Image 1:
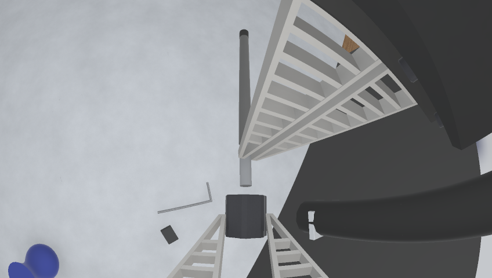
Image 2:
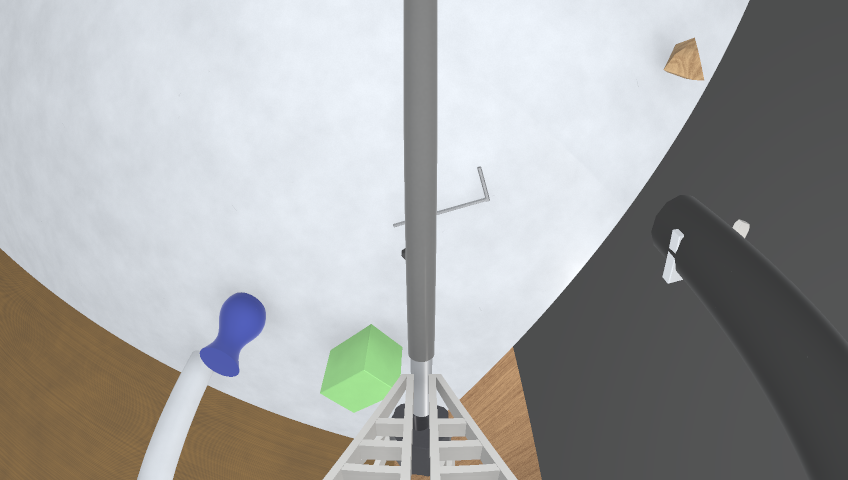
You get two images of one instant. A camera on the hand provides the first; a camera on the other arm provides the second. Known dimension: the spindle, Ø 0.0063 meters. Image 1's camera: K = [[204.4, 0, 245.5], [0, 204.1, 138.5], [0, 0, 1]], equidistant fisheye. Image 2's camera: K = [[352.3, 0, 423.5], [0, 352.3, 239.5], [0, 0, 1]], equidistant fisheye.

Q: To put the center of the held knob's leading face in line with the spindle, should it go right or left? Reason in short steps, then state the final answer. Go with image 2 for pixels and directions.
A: Leading end at (419, 422), spindle at (421, 409)
Gap along the axis ≈ 5.5 mm
Pushed straight on, it lands at (419, 412)
Its miss has a component of 2.1 px left
Scale that way ≈ 3.09 px/mm
Offset = 2.1 / 3.09 = 0.7 mm
Answer: right

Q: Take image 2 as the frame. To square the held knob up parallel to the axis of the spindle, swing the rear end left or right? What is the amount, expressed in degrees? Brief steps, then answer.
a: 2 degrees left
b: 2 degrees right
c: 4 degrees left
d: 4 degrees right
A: Leading end at (419, 422)
20 mm back along its center line: (421, 451)
If it were straight, that would be at (420, 455)
The difference has a component of 1.5 px right
At about 2.7 px/mm, that's 1.5 / 2.7 = 0.6 mm
Its rear end leans asin(0.6 / 20) = 2° that way, so its leading end points left
Answer: a

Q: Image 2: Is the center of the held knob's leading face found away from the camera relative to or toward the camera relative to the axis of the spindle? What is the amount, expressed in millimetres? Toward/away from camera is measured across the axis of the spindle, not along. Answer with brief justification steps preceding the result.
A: Image 2: leading end at (419, 422), spindle at (421, 409)
Image 1: leading end at (245, 195), spindle at (245, 185)
Let g be the gap along the axis, d the offset away from image 2's camera, and s the offset to the right in image 2
s ≈ -0.7 mm
In image 2 it looks 4.5 mm out along the axis: 0.67 g - 0.75 d = 4.5
In image 1 it looks 5.1 mm out along the axis: 0.98 g + 0.18 d + 0.1 s = 5.1
Solving: g = 5.5 mm, d = -1.1 mm
Answer: toward, 1.1 mm

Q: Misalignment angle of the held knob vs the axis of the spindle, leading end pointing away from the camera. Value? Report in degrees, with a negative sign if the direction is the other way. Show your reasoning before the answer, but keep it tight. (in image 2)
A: Leading end at (419, 422)
20 mm back along its center line: (421, 451)
If it were straight, that would be at (420, 455)
The difference has a component of 4.0 px away from the camera
At about 2.09 px/mm, that's 4.0 / 2.09 = 1.9 mm
Its rear end leans asin(1.9 / 20) = 5° that way, so its leading end points toward the camera
Answer: -5
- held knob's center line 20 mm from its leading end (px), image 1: (245, 233)
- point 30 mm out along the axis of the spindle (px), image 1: (246, 242)
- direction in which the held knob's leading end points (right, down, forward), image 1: [0.01, -0.94, 0.33]
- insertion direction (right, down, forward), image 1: [-0.01, -0.91, 0.42]
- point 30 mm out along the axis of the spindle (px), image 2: (421, 459)
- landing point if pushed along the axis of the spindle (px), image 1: (245, 185)

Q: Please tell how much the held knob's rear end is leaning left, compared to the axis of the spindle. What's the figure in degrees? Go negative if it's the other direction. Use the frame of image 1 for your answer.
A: 1

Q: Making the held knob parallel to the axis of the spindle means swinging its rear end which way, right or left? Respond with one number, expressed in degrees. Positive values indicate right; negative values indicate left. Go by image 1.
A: 1

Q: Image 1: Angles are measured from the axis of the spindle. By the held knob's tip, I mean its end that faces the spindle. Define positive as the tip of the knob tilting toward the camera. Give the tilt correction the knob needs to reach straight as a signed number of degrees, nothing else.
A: -6
